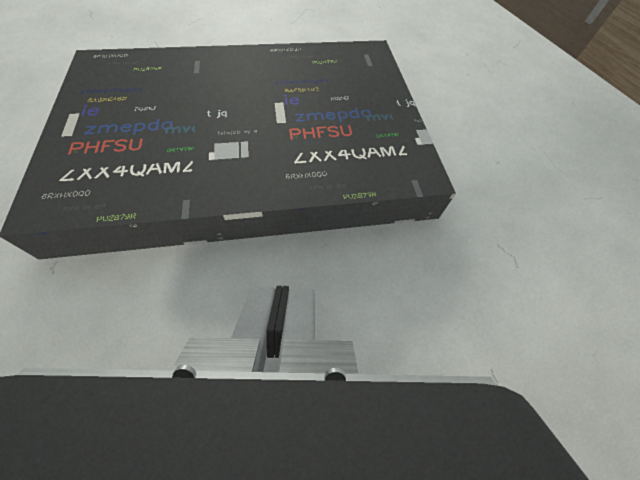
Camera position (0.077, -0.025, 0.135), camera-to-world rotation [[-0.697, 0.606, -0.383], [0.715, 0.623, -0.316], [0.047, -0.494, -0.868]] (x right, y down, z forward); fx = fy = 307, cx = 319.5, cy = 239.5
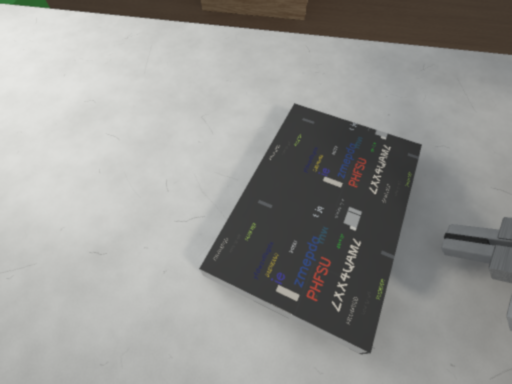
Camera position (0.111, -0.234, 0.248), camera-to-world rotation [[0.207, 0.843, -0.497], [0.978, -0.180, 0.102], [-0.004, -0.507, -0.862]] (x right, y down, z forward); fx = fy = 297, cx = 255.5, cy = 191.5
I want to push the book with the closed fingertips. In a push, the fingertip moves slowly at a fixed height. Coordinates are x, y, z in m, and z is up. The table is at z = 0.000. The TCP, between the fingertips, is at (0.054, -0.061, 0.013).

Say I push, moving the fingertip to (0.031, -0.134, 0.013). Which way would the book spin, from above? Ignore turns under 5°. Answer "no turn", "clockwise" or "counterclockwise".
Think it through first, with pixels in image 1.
The push goes from (282, 297) to (219, 169).
In image 1, it goes mostly up.
The center of mass is at (245, 128).
The push's line passes left of the center of mass.
Pushing up, left of the center of mass, turns it clockwise.
Answer: clockwise

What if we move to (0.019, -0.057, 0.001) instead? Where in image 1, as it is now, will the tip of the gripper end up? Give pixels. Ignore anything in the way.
(344, 262)
